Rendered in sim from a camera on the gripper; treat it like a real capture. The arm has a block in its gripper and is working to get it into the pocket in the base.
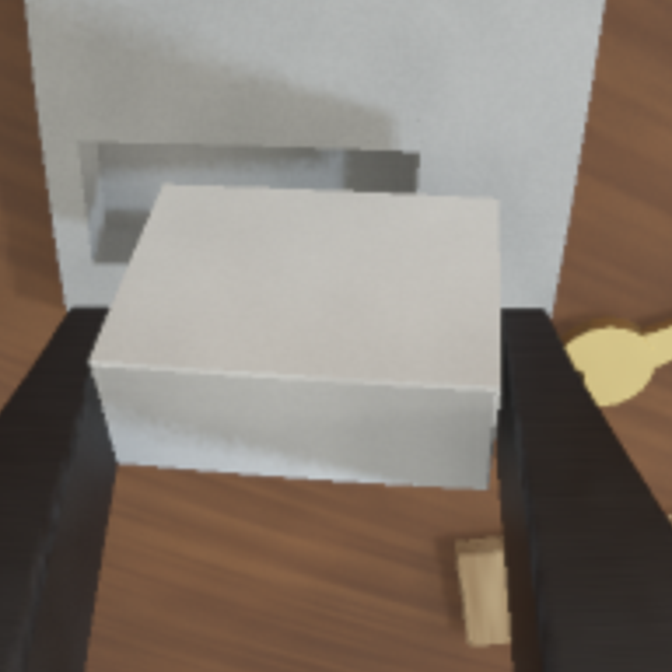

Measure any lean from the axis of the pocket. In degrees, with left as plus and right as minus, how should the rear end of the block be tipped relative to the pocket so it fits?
-4°
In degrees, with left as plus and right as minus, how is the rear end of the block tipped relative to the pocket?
+4°
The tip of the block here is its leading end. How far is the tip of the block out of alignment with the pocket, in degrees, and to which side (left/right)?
4 degrees, right
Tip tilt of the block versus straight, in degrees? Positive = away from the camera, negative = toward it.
-4°
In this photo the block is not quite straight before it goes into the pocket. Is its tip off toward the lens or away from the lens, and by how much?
Toward the lens, 4°
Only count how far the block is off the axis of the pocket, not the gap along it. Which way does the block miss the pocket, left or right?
right
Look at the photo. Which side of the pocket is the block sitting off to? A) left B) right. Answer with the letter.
B
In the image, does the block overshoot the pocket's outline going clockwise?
No.
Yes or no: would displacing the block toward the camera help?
No
